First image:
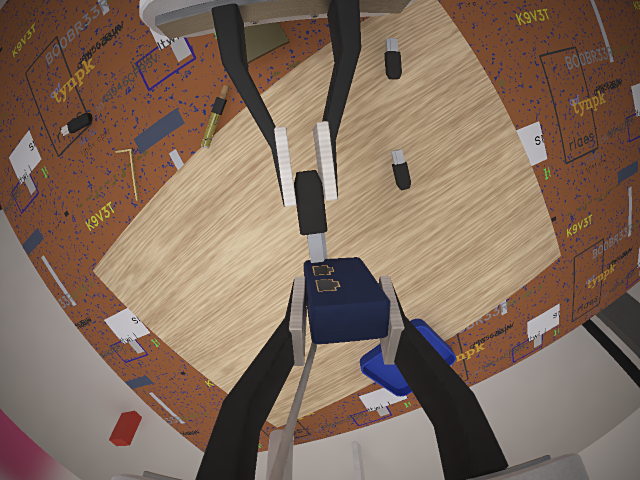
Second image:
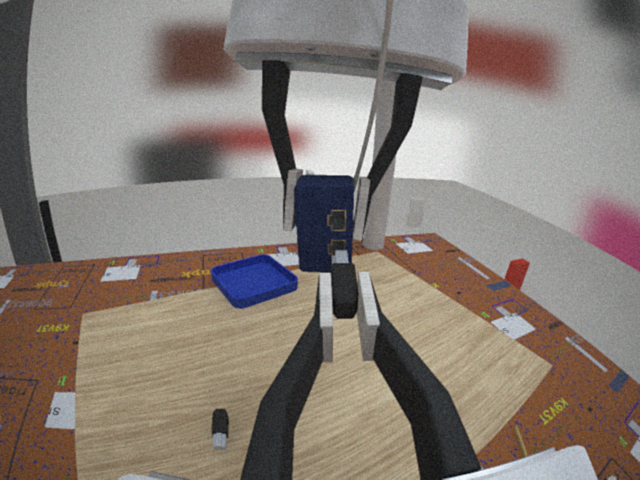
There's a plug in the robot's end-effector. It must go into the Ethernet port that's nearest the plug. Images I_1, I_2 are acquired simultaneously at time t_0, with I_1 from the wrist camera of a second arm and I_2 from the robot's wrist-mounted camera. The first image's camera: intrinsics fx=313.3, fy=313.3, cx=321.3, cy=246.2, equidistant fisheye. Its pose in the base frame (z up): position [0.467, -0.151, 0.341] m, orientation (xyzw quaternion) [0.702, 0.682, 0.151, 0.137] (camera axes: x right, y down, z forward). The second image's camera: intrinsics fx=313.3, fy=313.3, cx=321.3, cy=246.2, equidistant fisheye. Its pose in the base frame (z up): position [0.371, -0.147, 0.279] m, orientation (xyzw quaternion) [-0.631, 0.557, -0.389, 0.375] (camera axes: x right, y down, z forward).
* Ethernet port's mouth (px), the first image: (321, 270)
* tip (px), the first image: (316, 258)
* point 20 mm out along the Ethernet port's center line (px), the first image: (320, 232)
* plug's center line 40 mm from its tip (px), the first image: (307, 180)
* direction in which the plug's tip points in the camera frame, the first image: [0.11, 0.95, 0.28]
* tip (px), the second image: (341, 258)
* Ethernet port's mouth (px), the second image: (338, 249)
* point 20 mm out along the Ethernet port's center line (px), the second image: (336, 268)
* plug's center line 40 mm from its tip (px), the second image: (344, 304)
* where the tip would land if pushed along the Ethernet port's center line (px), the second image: (341, 253)
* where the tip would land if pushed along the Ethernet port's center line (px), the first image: (316, 268)

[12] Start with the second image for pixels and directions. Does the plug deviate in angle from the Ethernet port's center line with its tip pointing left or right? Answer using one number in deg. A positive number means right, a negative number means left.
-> -5

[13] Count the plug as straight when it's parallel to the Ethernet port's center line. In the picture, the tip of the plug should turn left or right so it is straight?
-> right

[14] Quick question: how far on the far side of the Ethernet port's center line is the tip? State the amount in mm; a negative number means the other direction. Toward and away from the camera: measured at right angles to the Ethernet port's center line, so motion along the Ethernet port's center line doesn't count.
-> +3.1

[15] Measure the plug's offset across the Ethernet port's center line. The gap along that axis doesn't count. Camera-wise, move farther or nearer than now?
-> Nearer

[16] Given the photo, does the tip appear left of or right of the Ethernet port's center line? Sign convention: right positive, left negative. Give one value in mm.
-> +2.1

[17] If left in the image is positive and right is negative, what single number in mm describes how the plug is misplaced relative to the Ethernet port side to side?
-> -2.1 mm
